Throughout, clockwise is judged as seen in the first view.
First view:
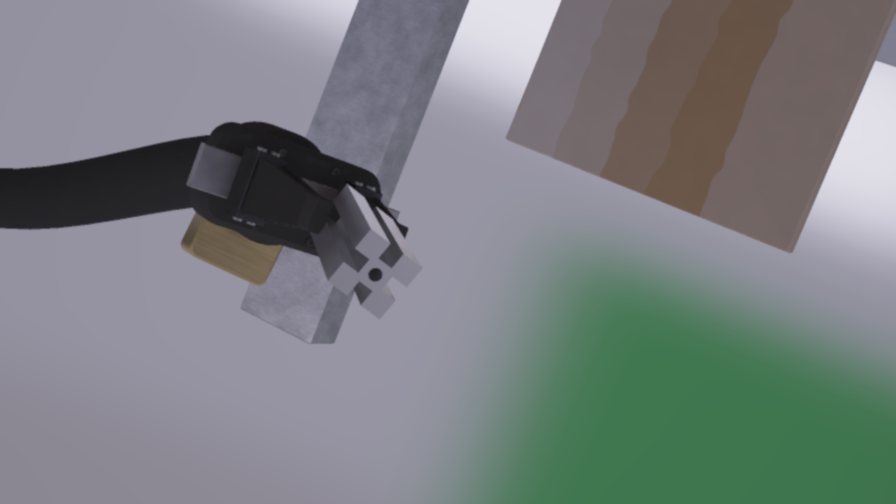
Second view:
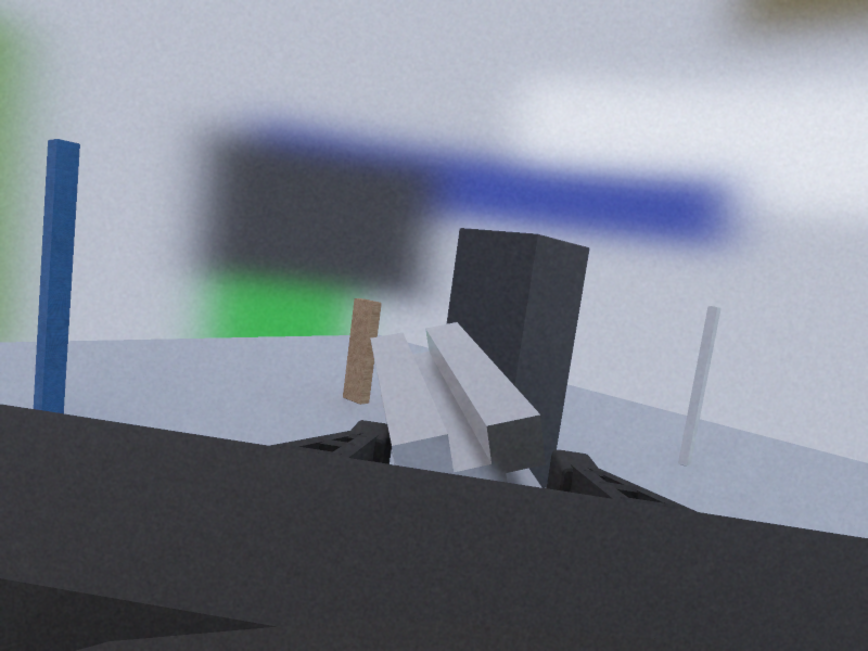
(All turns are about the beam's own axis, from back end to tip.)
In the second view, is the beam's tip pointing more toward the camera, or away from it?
Away
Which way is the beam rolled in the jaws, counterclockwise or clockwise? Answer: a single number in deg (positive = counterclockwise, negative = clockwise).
-15.6
